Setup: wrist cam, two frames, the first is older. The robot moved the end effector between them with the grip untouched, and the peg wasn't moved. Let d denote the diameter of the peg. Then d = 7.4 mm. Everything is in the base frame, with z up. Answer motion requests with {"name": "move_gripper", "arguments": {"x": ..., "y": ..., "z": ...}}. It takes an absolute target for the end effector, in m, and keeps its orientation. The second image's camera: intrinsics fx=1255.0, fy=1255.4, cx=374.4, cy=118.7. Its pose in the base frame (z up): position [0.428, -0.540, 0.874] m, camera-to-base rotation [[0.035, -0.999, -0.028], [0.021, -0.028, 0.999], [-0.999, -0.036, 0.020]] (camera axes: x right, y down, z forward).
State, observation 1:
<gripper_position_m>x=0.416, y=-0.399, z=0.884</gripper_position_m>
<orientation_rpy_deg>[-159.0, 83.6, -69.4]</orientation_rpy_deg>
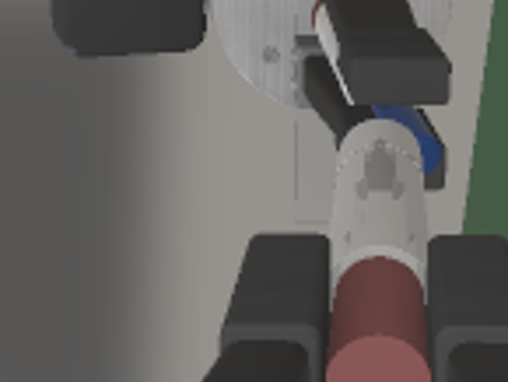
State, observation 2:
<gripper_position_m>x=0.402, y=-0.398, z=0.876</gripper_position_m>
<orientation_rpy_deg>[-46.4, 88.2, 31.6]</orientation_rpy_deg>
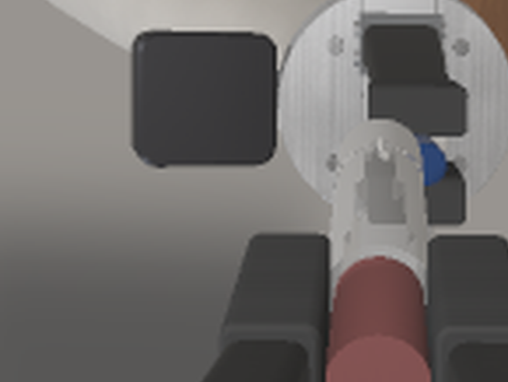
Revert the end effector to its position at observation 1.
{"name": "move_gripper", "arguments": {"x": 0.416, "y": -0.399, "z": 0.884}}

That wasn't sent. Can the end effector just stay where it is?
{"name": "move_gripper", "arguments": {"x": 0.402, "y": -0.398, "z": 0.876}}
